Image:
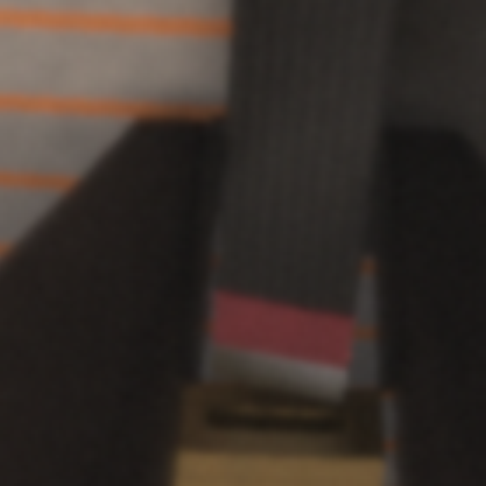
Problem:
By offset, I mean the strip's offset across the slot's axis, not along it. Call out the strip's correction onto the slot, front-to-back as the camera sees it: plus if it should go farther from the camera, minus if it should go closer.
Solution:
-1.5 mm
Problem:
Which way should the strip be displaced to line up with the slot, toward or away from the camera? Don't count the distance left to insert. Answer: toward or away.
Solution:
toward
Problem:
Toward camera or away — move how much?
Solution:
1.5 mm toward the camera.
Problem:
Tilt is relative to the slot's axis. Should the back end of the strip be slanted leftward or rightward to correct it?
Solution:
It should be slanted leftward.
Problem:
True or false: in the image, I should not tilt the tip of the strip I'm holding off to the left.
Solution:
True
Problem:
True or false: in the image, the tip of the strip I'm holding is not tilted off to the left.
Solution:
False
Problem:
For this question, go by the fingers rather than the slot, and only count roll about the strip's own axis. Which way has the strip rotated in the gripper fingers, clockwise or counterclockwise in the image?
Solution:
Clockwise
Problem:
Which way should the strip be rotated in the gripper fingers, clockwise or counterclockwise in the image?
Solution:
Counterclockwise
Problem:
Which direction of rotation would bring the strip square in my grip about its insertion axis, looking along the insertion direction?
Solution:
Counterclockwise
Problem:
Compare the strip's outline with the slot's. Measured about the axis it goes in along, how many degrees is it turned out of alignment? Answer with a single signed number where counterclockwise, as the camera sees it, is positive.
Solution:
-10 degrees
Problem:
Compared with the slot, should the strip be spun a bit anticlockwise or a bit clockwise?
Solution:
anticlockwise
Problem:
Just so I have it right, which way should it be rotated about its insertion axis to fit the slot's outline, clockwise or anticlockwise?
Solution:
Anticlockwise
